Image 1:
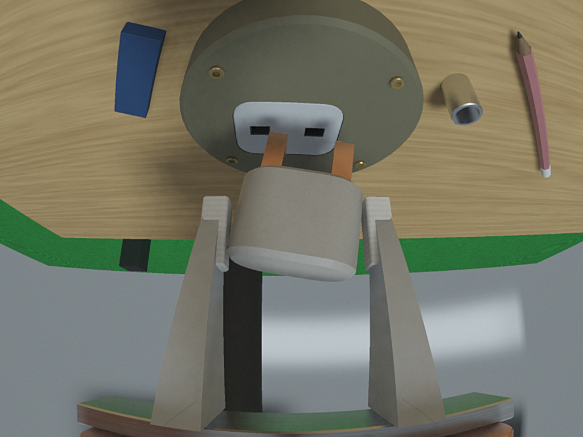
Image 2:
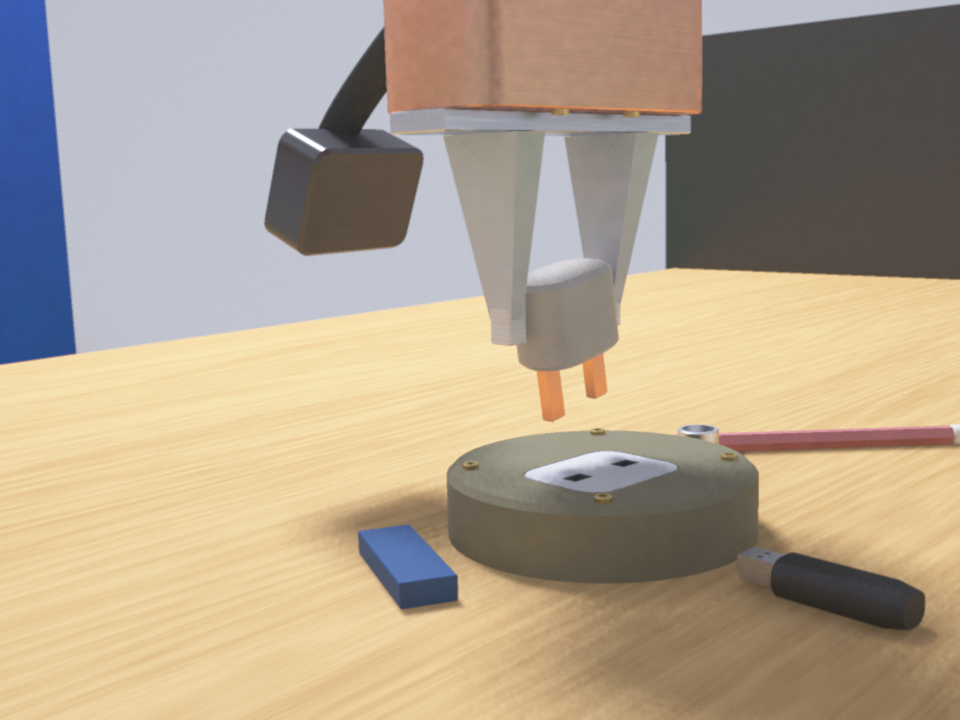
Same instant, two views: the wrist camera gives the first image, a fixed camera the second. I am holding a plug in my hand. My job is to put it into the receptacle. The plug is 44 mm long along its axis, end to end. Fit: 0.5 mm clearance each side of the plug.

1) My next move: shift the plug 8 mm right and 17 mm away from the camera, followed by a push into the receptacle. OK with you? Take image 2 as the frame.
No. That move goes the wrong way. Swing the plug's rear end 6 deg right and 8 deg away from the camera, pivoting on its tip. Twist it 3 deg clockwise, as seen from its rear end. Move the plug 8 mm right and 17 mm toward the camera. Then push it straight in.
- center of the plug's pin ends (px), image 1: (311, 139)
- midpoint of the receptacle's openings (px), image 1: (287, 131)
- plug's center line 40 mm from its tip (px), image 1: (292, 254)
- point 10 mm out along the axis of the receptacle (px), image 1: (287, 151)
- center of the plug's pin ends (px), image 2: (576, 407)
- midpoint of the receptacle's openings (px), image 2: (601, 470)
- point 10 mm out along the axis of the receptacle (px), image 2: (601, 438)
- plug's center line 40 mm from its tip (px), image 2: (561, 285)
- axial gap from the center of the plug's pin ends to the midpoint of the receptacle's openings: 16 mm
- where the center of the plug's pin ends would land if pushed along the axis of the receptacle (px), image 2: (576, 456)
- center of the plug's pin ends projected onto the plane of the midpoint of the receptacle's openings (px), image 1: (309, 104)

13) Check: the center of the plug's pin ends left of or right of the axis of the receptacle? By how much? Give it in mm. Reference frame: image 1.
right, 9 mm

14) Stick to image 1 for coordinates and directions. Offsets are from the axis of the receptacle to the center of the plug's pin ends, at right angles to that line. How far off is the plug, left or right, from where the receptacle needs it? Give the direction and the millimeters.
9 mm right
